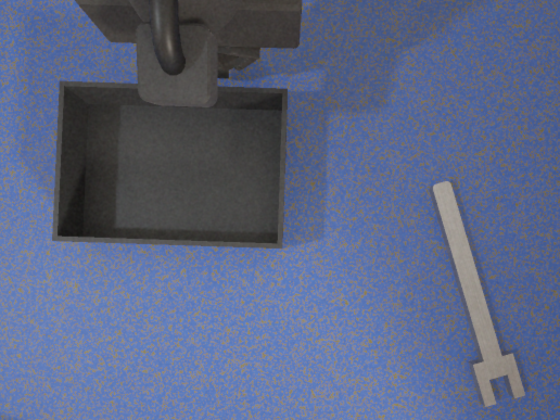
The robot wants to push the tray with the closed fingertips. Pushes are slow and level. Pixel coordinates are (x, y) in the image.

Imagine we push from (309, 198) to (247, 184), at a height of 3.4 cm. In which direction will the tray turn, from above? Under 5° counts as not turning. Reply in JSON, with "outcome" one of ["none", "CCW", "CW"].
{"outcome": "none"}
